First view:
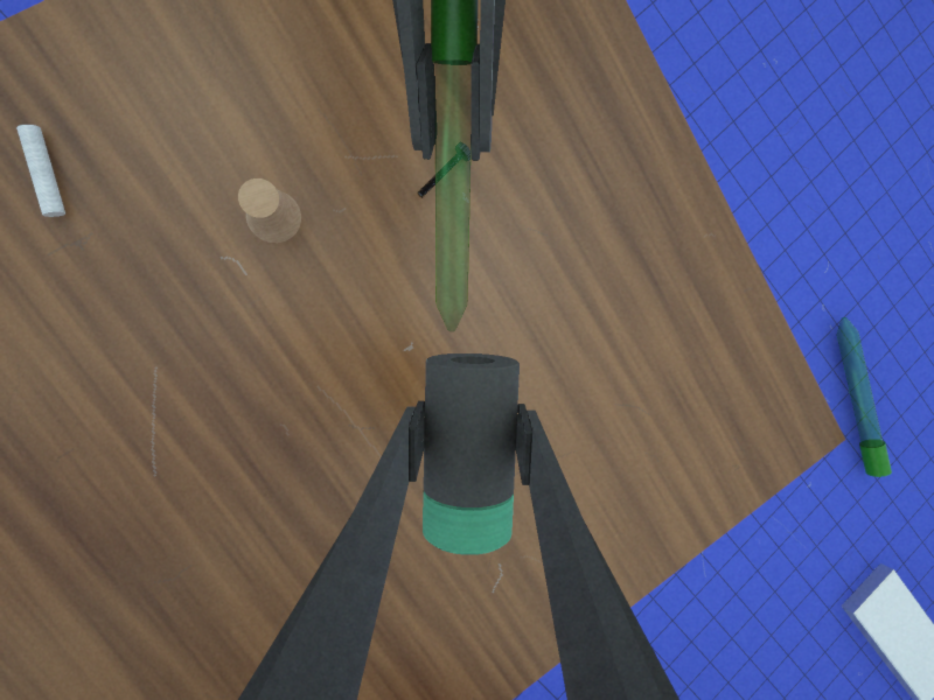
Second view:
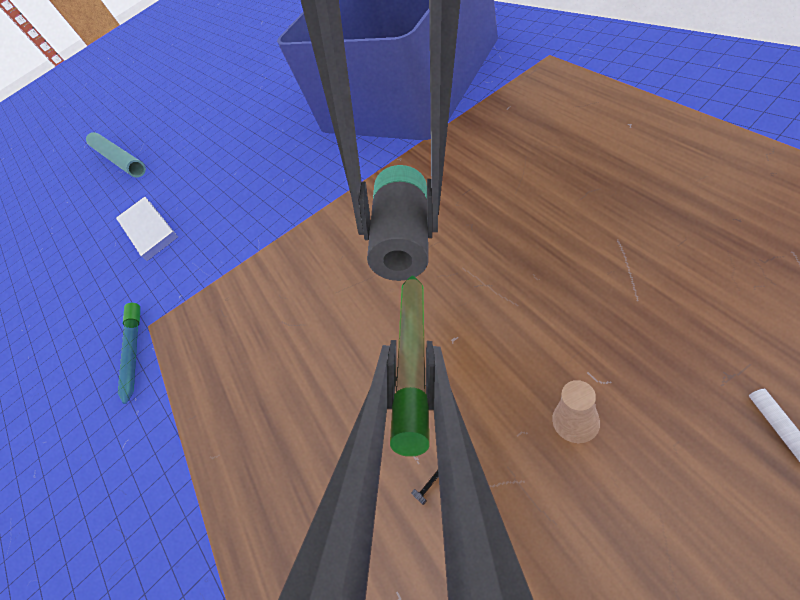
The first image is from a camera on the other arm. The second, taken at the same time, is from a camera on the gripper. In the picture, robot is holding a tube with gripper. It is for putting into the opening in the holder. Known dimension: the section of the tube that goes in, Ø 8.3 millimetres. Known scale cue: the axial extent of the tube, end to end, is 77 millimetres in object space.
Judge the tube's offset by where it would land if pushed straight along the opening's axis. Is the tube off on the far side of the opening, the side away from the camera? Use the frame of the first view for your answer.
Yes

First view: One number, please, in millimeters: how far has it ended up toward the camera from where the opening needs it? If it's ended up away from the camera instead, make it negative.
-2.2 mm

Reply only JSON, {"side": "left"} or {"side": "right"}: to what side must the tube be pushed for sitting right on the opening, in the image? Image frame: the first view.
{"side": "right"}

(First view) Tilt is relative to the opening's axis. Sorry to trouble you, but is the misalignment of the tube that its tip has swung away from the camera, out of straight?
Yes

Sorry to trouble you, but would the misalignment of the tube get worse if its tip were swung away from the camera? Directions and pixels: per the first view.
Yes
